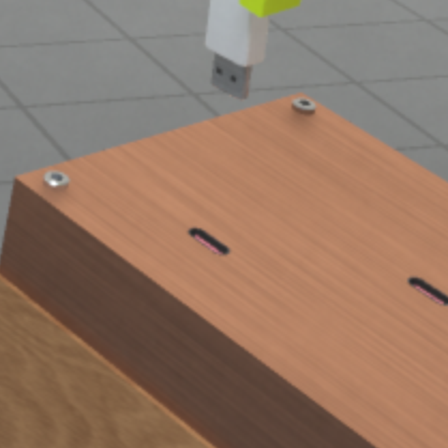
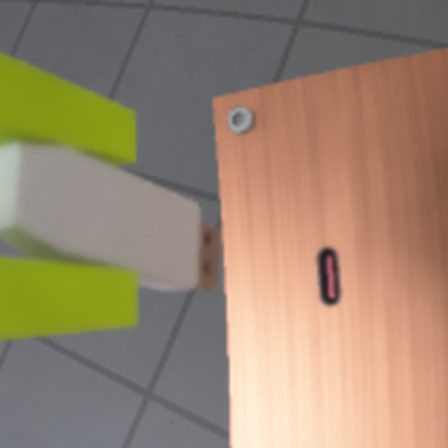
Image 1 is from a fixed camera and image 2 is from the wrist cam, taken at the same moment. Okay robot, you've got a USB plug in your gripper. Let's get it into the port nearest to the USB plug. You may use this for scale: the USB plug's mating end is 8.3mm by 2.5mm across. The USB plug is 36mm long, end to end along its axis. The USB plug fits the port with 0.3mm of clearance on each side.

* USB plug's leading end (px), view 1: [229, 91]
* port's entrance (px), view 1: [208, 241]
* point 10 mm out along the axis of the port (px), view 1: [219, 194]
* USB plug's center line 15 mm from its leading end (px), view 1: [239, 11]
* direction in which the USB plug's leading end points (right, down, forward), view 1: [-0.08, 0.93, 0.35]
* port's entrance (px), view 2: [328, 276]
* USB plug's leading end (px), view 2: [211, 258]
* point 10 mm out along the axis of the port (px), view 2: [305, 271]
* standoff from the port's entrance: 32.0 mm
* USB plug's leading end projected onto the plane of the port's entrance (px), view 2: [306, 278]
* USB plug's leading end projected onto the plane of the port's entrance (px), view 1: [193, 246]
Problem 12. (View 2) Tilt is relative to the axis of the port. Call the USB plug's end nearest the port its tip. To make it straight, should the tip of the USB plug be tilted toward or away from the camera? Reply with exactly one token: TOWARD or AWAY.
AWAY
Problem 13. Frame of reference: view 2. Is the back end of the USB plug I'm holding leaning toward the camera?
No.
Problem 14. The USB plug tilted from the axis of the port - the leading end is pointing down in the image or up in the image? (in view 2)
down
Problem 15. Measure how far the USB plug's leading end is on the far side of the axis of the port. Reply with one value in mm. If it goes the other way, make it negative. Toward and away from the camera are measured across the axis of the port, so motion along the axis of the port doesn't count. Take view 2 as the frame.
3.8
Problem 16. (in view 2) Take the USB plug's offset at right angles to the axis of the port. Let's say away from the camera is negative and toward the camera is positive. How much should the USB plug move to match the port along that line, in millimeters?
+3.8 mm
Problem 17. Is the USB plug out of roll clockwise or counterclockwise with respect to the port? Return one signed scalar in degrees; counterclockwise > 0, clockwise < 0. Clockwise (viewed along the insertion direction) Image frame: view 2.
-3
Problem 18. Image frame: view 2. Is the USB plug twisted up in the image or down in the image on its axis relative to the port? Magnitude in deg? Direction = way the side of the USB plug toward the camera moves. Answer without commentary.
down, 3°
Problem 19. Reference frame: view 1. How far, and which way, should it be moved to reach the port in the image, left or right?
2.5 mm right
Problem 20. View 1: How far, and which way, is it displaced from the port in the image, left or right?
2.5 mm left
